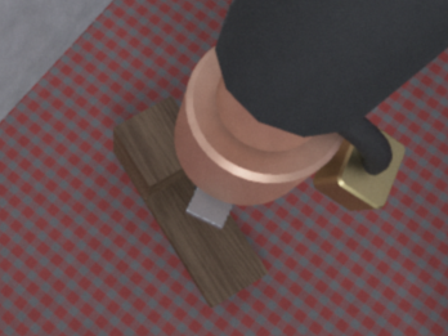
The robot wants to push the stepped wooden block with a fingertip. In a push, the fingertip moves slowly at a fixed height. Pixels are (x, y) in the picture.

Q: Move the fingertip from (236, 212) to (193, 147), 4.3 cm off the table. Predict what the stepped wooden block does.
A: It slides, and turns counterclockwise by about 15° (seen from above).
